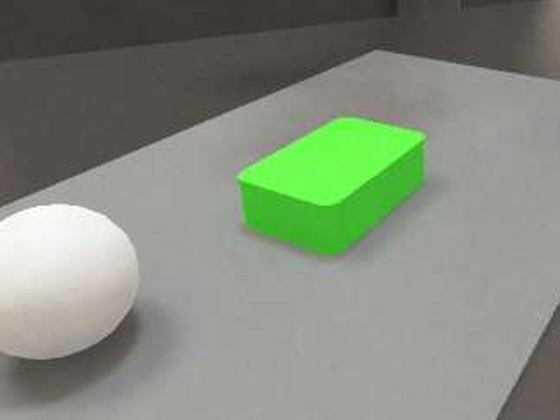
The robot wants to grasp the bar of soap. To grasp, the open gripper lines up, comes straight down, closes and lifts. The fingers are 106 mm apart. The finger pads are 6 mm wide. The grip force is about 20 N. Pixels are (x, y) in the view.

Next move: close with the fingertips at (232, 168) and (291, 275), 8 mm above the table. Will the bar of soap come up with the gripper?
No.
